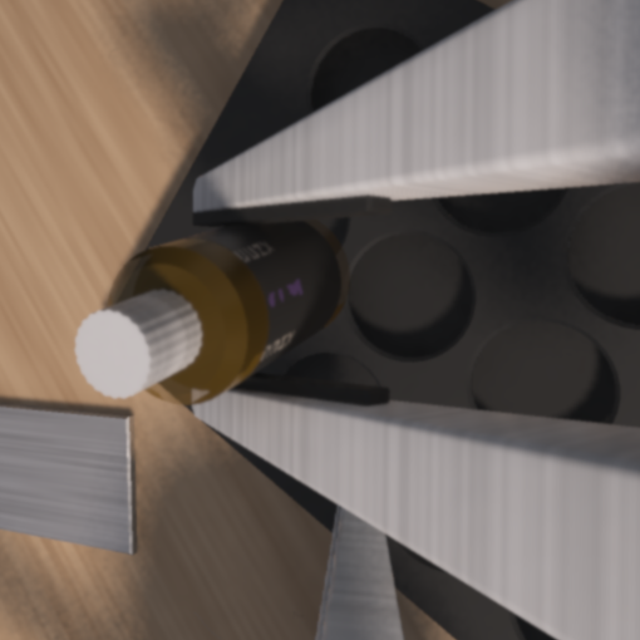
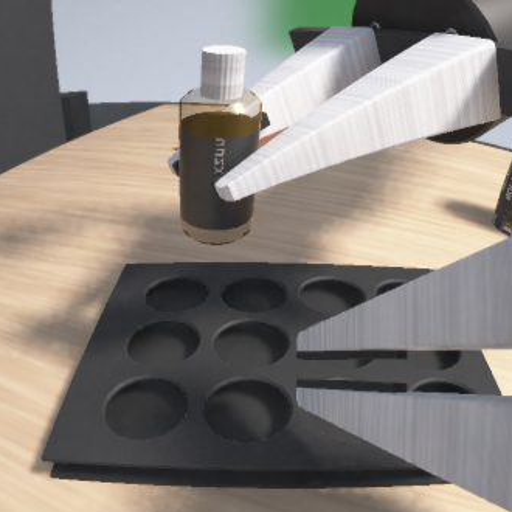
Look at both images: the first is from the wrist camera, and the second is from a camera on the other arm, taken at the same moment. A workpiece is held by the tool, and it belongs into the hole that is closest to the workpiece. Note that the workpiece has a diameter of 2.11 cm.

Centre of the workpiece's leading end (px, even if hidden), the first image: (293, 272)
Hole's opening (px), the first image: (406, 296)
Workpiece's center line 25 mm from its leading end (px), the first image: (225, 303)
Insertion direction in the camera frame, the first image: [0.50, -0.05, 0.86]
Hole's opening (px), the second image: (250, 341)
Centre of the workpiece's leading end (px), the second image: (216, 228)
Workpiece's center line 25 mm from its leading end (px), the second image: (218, 152)
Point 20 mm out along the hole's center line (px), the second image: (250, 292)
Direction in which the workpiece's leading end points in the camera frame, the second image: [-0.11, 0.65, 0.75]
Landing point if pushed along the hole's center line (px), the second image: (222, 339)
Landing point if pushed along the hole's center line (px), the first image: (370, 266)

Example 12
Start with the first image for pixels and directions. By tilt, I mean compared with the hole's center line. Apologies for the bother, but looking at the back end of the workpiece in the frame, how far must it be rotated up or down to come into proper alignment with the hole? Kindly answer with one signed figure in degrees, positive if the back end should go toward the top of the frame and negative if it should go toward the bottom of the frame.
+8°

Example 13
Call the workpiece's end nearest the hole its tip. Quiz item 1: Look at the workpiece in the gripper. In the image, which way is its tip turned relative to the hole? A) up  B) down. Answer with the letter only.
A

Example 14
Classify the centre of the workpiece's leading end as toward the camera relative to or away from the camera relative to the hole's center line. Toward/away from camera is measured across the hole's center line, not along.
Away

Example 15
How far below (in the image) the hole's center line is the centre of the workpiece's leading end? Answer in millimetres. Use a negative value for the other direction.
-7.3

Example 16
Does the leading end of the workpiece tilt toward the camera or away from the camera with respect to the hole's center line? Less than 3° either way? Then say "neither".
neither
